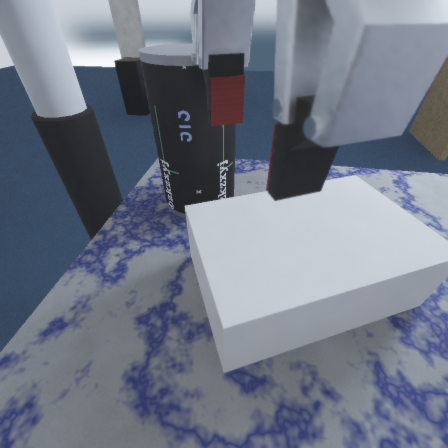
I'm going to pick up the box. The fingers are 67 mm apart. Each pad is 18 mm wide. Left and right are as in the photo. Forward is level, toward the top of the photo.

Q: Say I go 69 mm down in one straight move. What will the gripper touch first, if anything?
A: The box
